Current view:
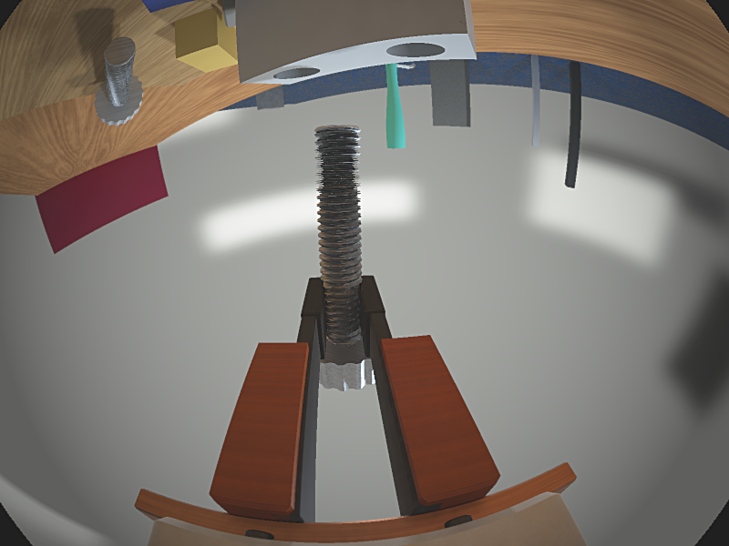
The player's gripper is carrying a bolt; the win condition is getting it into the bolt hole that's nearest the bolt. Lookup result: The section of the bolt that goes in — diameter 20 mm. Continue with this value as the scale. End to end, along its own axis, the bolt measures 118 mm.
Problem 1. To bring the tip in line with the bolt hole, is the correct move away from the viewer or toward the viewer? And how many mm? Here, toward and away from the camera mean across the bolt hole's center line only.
9.4 mm away
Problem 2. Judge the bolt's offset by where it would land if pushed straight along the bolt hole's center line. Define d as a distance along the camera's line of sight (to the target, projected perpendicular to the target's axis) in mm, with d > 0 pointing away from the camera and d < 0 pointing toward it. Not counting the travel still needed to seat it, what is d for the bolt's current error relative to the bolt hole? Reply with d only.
-9.4
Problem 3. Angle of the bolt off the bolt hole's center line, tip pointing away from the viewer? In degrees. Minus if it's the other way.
+8
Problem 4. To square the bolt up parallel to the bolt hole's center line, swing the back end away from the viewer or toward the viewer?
Away
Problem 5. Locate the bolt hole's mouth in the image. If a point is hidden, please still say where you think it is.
(296,73)
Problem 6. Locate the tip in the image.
(337,127)
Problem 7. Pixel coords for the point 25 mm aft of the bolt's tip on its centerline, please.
(338,185)
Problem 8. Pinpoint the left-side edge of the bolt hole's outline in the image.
(273,77)
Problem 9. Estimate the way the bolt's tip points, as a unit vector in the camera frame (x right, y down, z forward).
[-0.01, -0.94, -0.35]
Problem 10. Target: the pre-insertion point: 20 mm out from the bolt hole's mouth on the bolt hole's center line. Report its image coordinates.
(300,114)
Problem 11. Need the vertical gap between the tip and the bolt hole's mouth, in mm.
28.3
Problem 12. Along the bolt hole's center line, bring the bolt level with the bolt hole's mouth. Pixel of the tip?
(331,64)
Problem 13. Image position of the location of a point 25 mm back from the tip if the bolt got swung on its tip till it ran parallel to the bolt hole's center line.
(342,183)
